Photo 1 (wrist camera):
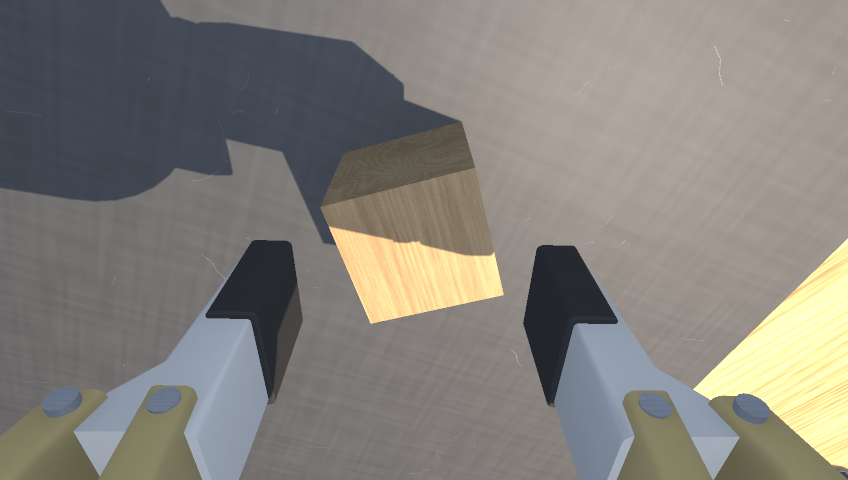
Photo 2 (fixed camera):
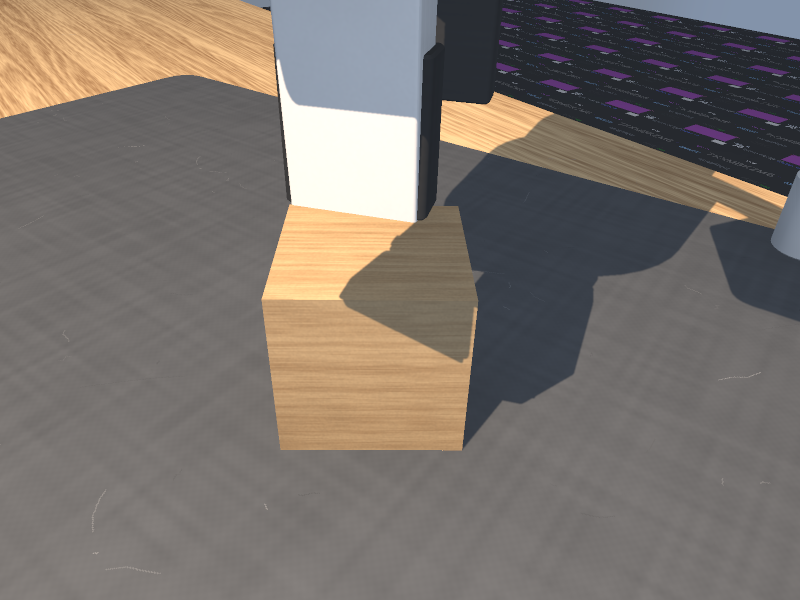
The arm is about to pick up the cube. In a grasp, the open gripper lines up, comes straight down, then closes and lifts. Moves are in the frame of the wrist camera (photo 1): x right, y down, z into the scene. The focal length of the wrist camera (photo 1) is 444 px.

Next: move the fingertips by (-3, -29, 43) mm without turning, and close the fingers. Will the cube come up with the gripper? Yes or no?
Yes
